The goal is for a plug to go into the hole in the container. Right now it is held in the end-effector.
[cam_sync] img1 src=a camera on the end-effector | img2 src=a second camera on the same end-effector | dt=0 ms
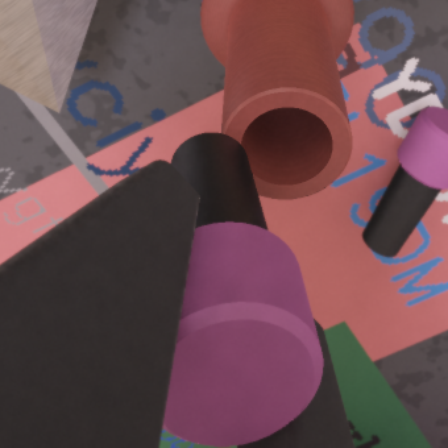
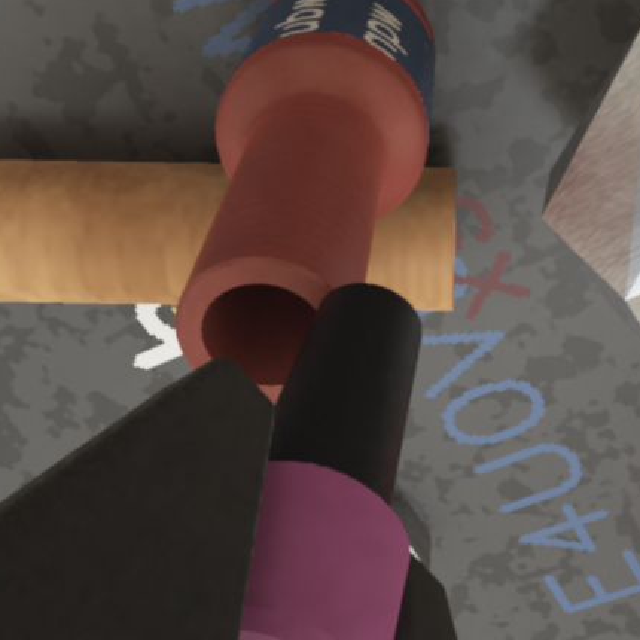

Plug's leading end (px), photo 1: (209,167)
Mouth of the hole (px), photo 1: (287,147)
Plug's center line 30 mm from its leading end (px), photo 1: (227,323)
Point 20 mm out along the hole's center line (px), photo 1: (294,247)
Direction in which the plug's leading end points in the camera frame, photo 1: [-0.18, -0.37, 0.91]
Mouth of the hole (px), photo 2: (264,336)
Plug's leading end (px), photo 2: (368,326)
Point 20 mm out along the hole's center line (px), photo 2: (220,485)
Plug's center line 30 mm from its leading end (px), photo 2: (286,594)
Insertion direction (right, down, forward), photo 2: [0.03, -0.49, 0.87]
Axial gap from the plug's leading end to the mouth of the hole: 0.8 mm
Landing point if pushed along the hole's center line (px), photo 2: (369,321)
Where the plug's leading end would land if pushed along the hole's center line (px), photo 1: (210,163)

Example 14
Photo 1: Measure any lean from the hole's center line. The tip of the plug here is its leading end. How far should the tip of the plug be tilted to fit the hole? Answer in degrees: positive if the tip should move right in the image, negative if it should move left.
+6°

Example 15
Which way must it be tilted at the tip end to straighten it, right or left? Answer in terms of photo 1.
right

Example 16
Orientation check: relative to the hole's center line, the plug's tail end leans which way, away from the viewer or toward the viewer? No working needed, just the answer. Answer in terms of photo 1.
Toward

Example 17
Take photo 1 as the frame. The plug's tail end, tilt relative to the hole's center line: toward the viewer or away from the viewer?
Toward

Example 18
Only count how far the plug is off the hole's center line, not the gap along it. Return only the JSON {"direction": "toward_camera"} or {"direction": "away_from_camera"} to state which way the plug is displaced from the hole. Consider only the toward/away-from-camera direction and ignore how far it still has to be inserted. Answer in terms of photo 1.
{"direction": "away_from_camera"}

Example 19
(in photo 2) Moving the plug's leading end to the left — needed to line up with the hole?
Yes

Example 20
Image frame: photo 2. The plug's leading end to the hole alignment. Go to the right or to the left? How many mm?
Left, 9.5 mm
